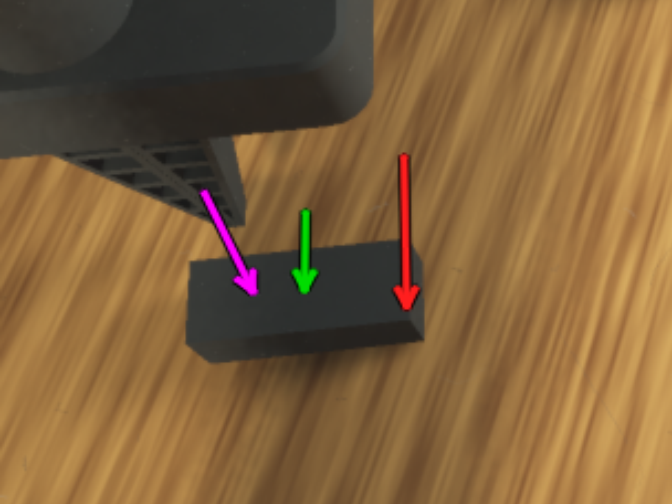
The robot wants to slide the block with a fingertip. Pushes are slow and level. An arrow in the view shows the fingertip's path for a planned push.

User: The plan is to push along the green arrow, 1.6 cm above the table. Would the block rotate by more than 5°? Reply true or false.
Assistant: false
